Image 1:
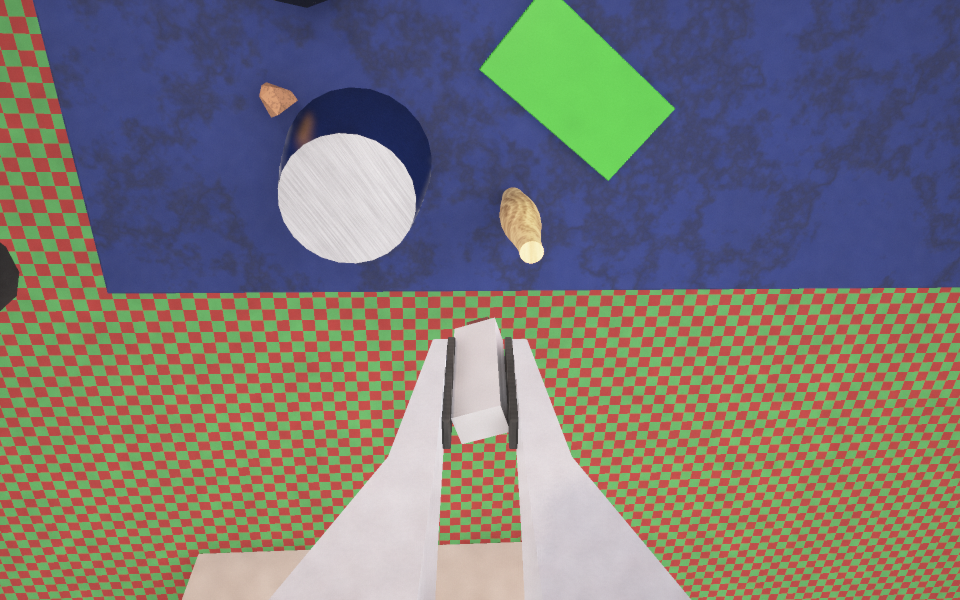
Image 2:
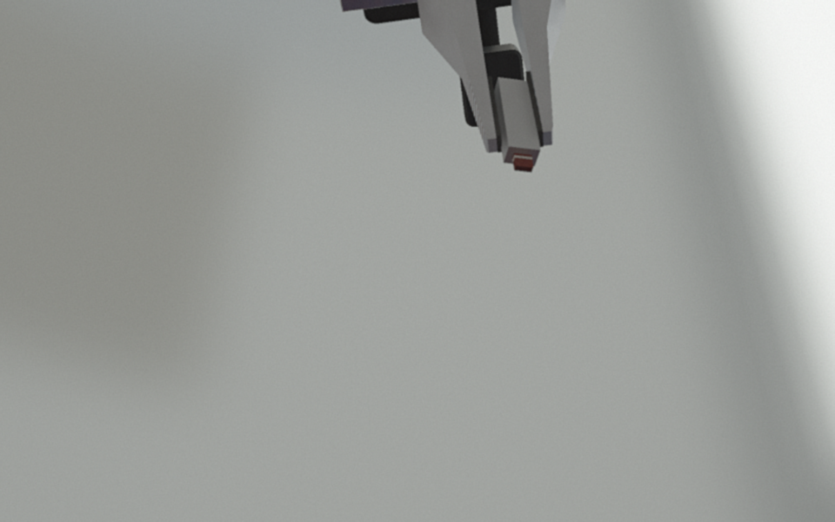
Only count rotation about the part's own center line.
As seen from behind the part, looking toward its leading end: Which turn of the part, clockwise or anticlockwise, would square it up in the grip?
clockwise
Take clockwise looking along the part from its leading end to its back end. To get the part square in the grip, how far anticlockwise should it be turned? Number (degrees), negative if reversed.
18
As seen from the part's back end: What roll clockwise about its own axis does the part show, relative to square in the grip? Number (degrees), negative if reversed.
-18
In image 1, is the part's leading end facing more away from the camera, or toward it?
away
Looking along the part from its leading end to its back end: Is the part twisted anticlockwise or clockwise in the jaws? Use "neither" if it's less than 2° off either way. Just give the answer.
clockwise
